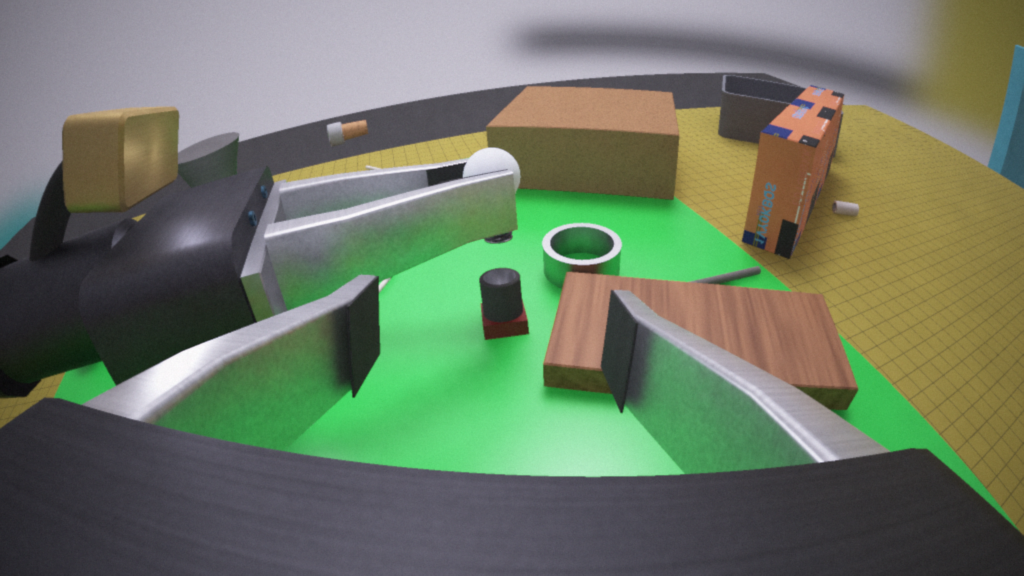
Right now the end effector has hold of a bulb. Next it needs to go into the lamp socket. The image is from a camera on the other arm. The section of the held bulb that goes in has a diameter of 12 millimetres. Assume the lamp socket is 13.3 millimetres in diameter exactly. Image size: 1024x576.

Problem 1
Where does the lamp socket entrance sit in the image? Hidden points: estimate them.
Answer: [499, 276]
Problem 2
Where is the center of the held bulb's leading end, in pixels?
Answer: [498, 239]
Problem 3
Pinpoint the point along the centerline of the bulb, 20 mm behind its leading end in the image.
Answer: [493, 190]
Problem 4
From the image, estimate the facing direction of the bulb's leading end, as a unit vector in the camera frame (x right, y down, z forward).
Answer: [0.09, 0.90, 0.43]
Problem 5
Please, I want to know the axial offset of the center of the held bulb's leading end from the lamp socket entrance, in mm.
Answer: 16.4 mm
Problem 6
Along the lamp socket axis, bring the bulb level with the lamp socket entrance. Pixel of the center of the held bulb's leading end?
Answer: [502, 275]
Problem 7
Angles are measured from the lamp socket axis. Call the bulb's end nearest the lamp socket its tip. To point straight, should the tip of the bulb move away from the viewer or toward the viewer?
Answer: away
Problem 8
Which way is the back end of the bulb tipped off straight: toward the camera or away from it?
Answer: The back end is tipped away from the camera.
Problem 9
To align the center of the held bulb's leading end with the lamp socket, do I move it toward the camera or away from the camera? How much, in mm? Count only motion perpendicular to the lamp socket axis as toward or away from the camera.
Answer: Toward, 0.4 mm
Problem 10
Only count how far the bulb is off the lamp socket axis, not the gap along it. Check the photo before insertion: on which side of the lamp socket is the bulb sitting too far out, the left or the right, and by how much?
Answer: The right, 1.2 mm
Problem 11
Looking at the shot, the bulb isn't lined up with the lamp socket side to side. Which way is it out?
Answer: Right
